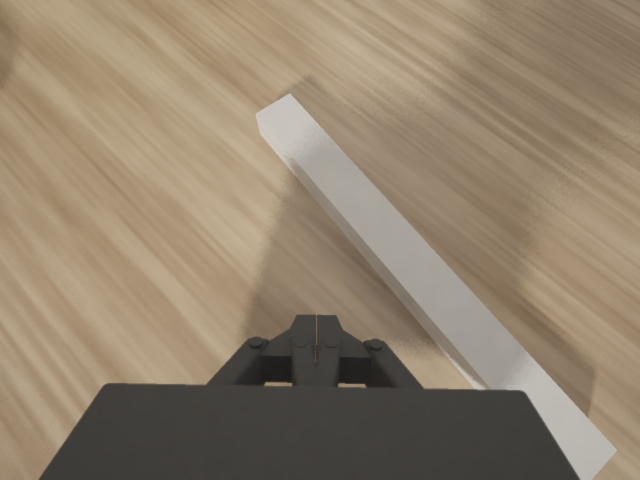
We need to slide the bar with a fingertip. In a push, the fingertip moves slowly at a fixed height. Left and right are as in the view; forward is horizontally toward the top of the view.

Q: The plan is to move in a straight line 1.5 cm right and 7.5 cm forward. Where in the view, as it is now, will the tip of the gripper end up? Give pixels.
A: (348, 163)

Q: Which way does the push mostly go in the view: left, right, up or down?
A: up

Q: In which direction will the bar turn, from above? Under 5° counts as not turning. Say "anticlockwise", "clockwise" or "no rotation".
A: clockwise

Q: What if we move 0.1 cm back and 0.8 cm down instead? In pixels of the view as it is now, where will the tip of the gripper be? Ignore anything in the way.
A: (316, 331)

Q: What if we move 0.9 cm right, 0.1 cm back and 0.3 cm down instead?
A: (339, 330)
